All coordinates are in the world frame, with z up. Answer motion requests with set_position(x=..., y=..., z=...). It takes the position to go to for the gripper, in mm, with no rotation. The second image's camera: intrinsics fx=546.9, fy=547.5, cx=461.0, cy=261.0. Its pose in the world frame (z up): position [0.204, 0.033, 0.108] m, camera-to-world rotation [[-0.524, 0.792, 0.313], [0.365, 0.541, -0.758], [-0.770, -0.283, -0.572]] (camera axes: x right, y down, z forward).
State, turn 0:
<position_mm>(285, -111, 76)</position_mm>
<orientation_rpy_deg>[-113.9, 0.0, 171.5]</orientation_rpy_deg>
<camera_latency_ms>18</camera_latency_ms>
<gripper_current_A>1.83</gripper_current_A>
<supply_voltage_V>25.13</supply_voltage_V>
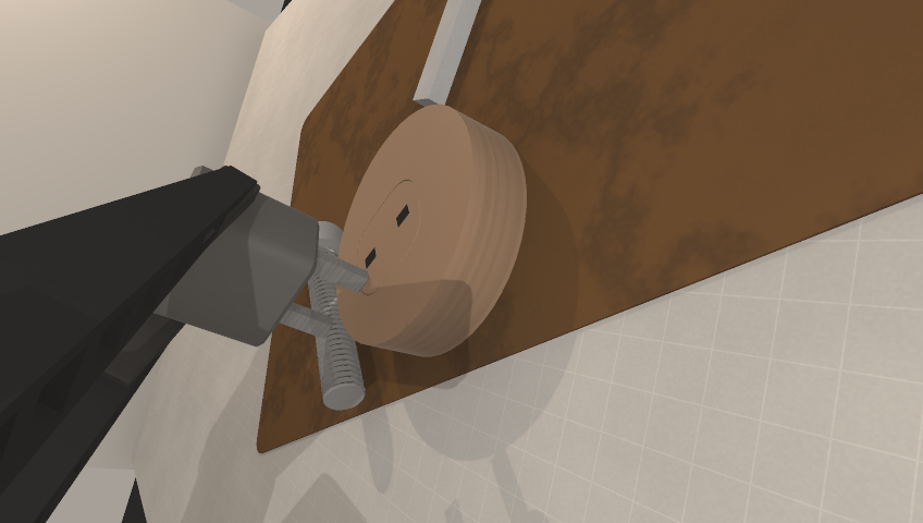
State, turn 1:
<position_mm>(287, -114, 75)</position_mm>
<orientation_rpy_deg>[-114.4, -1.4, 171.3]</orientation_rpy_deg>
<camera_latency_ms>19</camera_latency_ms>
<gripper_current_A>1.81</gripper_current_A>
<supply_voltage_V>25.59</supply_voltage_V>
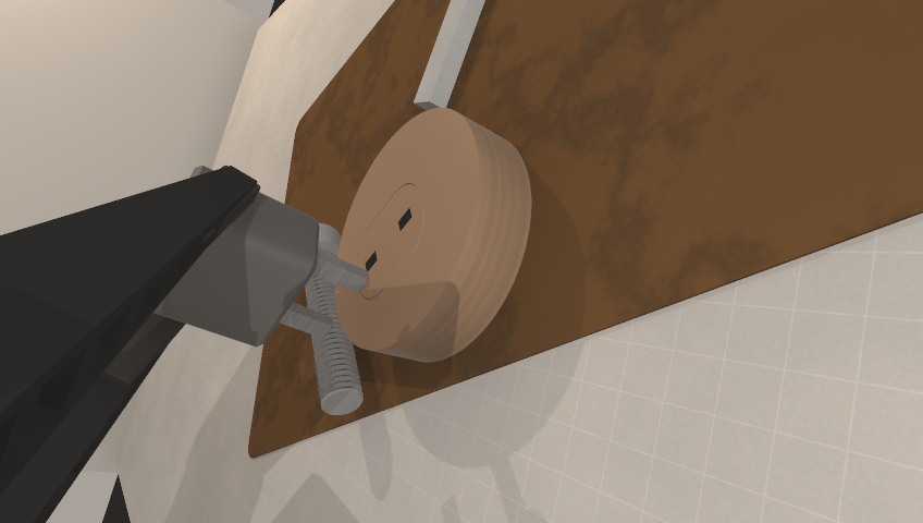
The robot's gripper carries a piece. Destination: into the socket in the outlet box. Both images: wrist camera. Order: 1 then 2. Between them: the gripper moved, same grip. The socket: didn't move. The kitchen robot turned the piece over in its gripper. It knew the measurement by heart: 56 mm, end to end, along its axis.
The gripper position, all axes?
(287, -114, 75)
